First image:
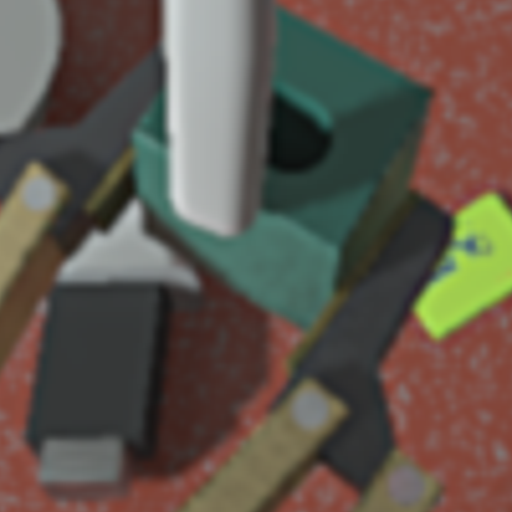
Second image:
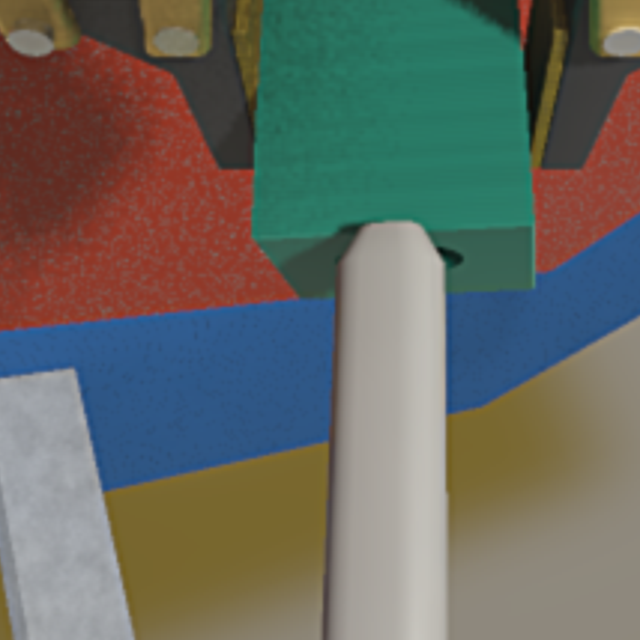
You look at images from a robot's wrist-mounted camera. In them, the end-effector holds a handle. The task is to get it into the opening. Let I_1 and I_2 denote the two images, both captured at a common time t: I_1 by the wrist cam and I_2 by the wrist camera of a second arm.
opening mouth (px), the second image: (399, 261)
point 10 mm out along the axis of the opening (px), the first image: (281, 95)
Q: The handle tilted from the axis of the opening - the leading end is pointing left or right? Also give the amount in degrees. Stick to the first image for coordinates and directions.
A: 0°
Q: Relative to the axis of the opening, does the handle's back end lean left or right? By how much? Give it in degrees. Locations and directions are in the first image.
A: 0°
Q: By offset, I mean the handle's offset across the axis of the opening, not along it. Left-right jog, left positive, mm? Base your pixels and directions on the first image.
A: -7 mm
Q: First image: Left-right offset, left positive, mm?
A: 7 mm
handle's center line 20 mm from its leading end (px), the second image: (387, 428)
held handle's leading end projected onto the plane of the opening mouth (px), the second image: (390, 220)
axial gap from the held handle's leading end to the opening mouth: 1 mm
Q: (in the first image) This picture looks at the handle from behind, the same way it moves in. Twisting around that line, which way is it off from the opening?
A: Counterclockwise.
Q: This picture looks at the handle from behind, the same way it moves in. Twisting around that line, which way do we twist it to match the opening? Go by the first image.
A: Clockwise.
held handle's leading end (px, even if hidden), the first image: (215, 211)
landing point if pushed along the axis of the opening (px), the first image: (215, 214)
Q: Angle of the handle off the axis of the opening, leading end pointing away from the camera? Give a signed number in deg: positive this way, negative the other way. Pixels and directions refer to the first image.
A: 2
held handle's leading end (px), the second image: (390, 229)
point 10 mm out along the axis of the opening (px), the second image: (400, 347)
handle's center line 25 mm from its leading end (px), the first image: (217, 141)
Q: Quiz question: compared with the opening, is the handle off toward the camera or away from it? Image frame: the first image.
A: Toward it
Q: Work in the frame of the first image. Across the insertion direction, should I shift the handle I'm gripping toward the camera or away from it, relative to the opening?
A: I should shift it away from the camera.
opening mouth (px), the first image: (278, 126)
